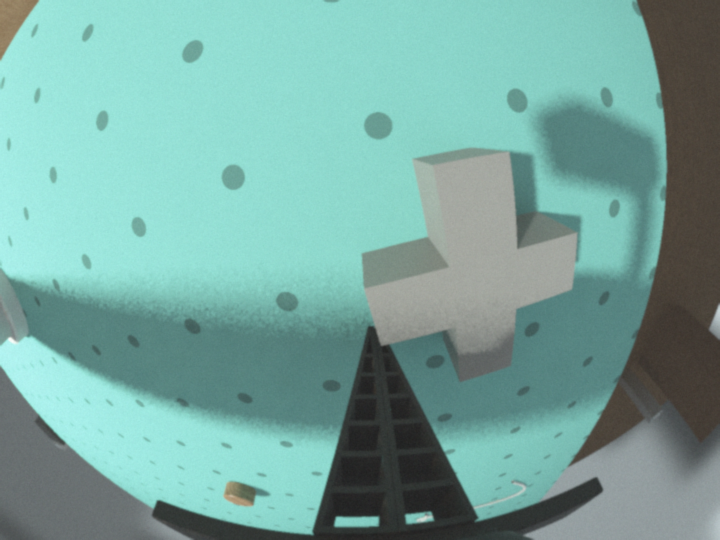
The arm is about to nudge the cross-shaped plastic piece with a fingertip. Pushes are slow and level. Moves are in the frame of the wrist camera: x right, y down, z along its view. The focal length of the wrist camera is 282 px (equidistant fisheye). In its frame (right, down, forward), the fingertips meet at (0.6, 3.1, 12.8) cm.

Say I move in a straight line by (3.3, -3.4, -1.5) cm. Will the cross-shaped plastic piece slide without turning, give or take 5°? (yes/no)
no
